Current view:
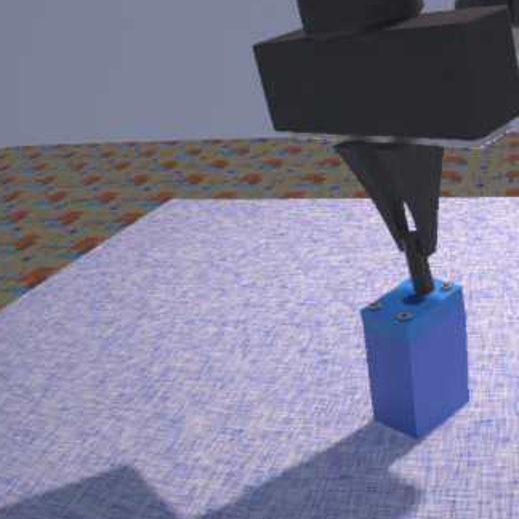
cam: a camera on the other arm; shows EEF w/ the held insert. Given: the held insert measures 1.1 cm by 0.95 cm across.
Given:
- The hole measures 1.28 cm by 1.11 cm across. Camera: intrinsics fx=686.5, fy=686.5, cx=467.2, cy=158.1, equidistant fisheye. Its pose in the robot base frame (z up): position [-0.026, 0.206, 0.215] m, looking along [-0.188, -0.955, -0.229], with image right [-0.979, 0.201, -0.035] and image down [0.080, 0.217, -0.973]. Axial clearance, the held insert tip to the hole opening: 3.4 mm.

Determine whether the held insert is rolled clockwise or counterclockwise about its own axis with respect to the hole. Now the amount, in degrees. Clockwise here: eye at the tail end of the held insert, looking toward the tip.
Can't tell exactly from this view: probably between 6 deg clockwise and 28 deg counterclockwise. I'd look again from closer, or from another side.
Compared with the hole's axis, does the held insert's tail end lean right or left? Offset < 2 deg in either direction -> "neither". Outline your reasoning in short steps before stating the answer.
Tip at (424, 291)
30 mm back along its center line: (411, 238)
If it were straight, that would be at (416, 237)
The difference has a component of 4.9 px left
At about 2.07 px/mm, that's 4.9 / 2.07 = 2.4 mm
Its tail end leans asin(2.4 / 30) = 5° that way, so its tip points right
So: left
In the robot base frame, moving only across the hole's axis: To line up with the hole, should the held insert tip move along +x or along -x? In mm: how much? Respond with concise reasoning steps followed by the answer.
Move right ≈ -6.1 mm, along [-0.99, 0.07, 0.08]
Move to the far side ≈ -0.8 mm, along [-0.06, -0.99, 0.08]
x: -6.1 × -0.99 + -0.8 × -0.06 = 6.1 mm
So: +x, 6.1 mm
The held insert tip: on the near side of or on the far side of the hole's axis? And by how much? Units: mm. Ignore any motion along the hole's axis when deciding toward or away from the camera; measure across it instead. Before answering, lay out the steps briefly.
Tip at (424, 291), hole at (413, 299)
Gap along the axis ≈ 3.4 mm
Pushed straight in, it lands at (425, 296)
Its miss has a component of 0.8 px to the far side
Scale that way ≈ 0.98 px/mm
Offset = 0.8 / 0.98 = 0.8 mm
So: far side, 0.8 mm
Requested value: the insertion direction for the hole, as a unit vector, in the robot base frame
[-0.09, -0.08, -0.99]
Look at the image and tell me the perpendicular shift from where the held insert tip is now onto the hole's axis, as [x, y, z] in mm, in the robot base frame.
[6.2, 0.4, -0.6]
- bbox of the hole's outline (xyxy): [401, 293, 425, 305]
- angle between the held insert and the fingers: 0 deg
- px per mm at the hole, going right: 2.0
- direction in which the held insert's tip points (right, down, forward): [0.18, 0.93, 0.32]
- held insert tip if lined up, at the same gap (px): (412, 293)
